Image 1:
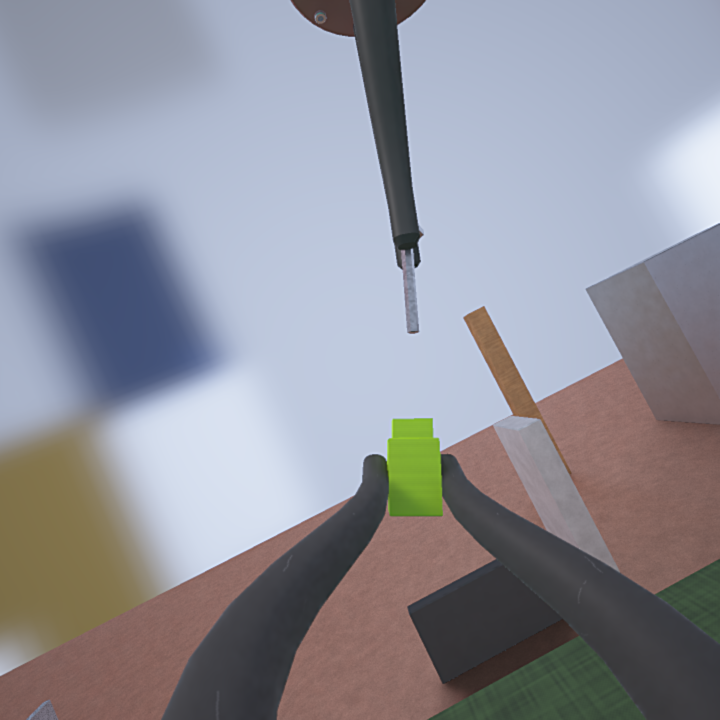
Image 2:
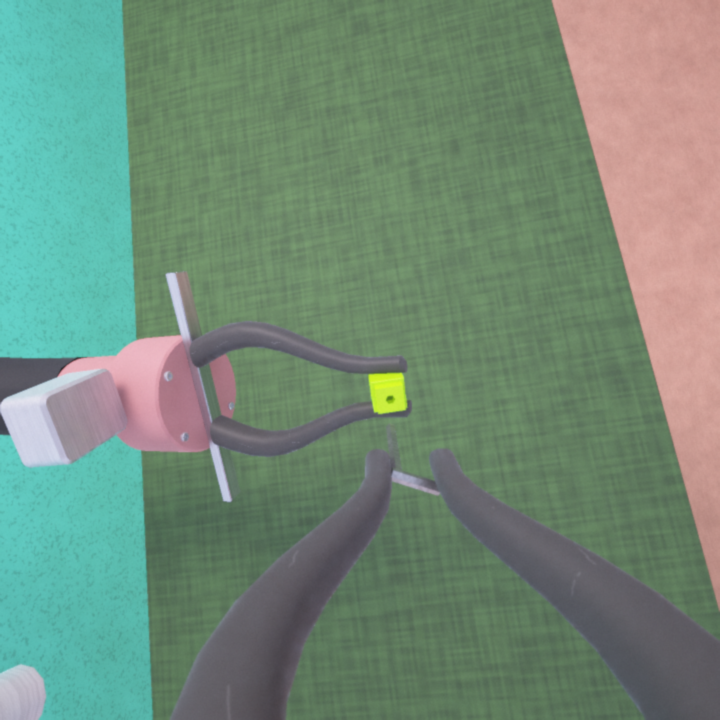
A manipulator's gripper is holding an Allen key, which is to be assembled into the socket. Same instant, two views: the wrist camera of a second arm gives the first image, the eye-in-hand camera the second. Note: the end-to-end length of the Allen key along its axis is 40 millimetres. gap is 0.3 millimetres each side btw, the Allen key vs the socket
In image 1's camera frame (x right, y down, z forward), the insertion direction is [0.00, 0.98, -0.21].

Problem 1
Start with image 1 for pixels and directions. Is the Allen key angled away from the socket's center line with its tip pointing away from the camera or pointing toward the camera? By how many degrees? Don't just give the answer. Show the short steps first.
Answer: Tip at x=413, y=332
20 mm back along its center line: x=408, y=271
If it were straight, that would be at x=411, y=273
The difference has a component of 1.6 px toward the camera
At about 1.27 px/mm, that's 1.6 / 1.27 = 1.3 mm
Its rear end leans asin(1.3 / 20) = 4° that way, so its tip points away from the camera
Answer: away, 4 degrees

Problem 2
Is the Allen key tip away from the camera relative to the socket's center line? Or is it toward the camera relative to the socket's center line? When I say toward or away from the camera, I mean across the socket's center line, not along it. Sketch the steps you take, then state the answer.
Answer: Image 1: tip at x=413, y=332, socket at x=411, y=419
Image 2: tip at x=390, y=427, socket at x=390, y=399
Let g be the gap along the axis, d the offset away from image 1's camera, and s the offset to the right in image 1
s ≈ 1.5 mm
In image 1 it looks 27.0 mm out along the axis: 1.0 g - 0.08 d = 27.0
In image 2 it looks -3.3 mm across the axis (right is positive): 0.97 d - 0.26 s = -3.3
Solving: g = 26.8 mm, d = -3.0 mm
Answer: toward

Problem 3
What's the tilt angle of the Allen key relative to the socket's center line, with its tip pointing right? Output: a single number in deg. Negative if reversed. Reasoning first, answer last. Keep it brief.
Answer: Tip at x=413, y=332
20 mm back along its center line: x=408, y=271
If it were straight, that would be at x=411, y=273
The difference has a component of 2.6 px left
At about 3.13 px/mm, that's 2.6 / 3.13 = 0.8 mm
Its rear end leans asin(0.8 / 20) = 2° that way, so its tip points right
Answer: 2
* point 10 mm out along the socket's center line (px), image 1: x=410, y=387
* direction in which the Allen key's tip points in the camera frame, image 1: [0.05, 0.99, -0.16]
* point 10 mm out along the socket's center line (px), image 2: x=393, y=407
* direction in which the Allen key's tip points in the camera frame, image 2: [0.02, -0.22, 0.98]
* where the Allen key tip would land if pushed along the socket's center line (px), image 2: x=383, y=403
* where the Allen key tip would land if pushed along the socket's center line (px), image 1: x=416, y=419
